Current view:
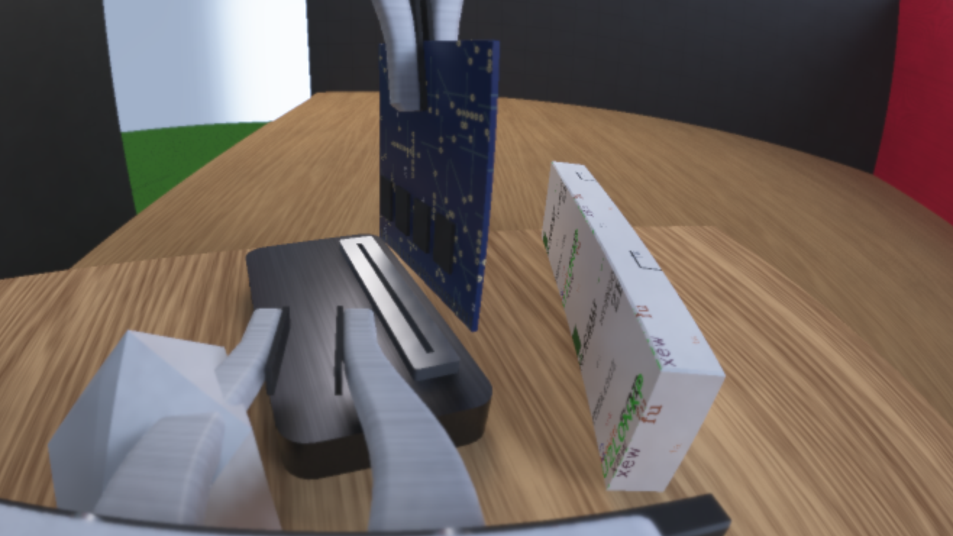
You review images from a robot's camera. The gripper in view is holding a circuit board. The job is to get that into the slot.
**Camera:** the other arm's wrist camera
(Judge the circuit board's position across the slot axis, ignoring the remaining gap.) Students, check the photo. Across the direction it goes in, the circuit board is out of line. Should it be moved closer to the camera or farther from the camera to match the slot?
Farther
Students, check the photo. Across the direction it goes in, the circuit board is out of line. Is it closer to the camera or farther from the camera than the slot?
Closer
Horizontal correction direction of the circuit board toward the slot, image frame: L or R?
L
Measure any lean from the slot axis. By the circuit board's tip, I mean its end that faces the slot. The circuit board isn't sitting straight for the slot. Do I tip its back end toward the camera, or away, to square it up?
Toward
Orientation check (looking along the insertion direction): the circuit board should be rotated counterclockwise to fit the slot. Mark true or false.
False
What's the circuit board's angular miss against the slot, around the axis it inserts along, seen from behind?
2 degrees counterclockwise
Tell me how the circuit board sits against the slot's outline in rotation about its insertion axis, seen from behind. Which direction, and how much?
Counterclockwise, 2 degrees
